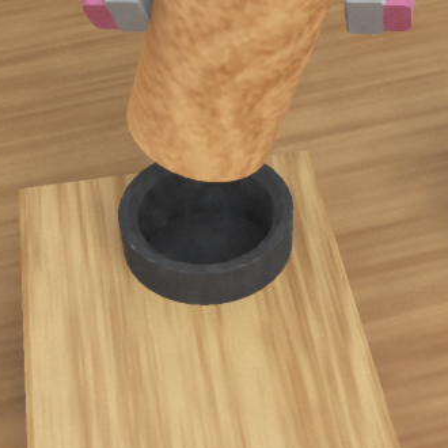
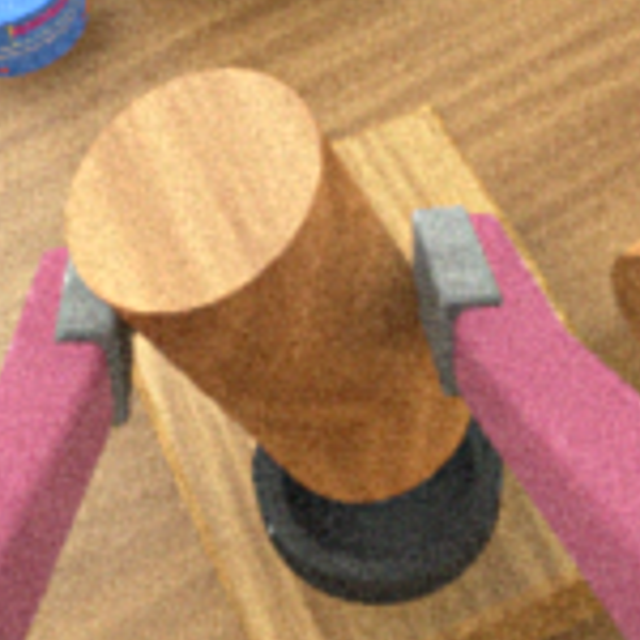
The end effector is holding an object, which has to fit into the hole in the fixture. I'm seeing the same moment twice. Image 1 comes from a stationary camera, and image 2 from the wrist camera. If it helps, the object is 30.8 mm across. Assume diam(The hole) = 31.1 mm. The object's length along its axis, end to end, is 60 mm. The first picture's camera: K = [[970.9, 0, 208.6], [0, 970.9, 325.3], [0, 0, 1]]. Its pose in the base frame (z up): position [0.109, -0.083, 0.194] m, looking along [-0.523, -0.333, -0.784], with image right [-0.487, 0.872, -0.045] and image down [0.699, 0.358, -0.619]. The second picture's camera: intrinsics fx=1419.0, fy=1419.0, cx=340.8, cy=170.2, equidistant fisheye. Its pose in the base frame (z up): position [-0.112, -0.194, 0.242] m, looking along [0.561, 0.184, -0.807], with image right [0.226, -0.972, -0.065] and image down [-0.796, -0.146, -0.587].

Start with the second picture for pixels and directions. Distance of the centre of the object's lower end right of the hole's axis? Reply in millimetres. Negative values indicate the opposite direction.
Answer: 0.0
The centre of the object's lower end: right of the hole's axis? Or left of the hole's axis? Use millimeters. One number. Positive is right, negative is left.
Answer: 0.0
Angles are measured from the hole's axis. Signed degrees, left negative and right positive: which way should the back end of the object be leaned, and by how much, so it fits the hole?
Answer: +17°
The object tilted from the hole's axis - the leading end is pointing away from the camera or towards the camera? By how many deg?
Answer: 1° away
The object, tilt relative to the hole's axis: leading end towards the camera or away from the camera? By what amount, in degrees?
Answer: 1° away
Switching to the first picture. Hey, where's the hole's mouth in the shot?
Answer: [205, 206]
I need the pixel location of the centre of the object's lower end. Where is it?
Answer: [200, 126]
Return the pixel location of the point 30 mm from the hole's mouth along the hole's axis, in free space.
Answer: [198, 100]
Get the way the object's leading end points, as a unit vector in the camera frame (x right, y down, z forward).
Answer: [-0.24, 0.57, 0.79]
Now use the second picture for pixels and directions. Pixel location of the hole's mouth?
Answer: [377, 464]
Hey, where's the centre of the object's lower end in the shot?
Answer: [370, 399]
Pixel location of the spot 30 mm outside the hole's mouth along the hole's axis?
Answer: [368, 375]
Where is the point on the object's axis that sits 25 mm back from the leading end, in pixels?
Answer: [305, 323]
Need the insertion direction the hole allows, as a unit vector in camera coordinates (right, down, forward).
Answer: [0.06, 0.59, 0.81]
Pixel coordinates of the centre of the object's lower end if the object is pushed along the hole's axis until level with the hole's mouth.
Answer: [377, 465]
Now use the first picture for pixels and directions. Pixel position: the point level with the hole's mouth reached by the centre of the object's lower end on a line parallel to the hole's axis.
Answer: [205, 206]
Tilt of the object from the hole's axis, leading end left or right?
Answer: left
